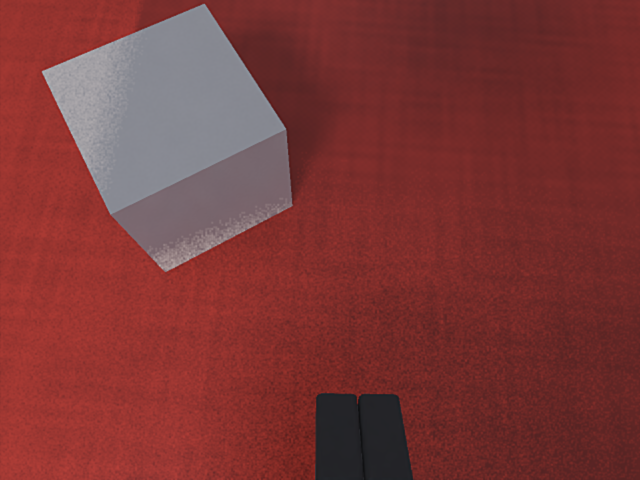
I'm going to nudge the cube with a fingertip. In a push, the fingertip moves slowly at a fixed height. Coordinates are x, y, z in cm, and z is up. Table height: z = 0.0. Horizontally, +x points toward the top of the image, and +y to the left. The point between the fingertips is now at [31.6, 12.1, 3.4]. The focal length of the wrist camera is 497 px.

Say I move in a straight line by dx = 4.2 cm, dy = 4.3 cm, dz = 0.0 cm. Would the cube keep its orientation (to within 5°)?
No

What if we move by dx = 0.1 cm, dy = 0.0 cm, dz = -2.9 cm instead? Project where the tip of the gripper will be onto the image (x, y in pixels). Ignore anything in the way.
[345, 407]
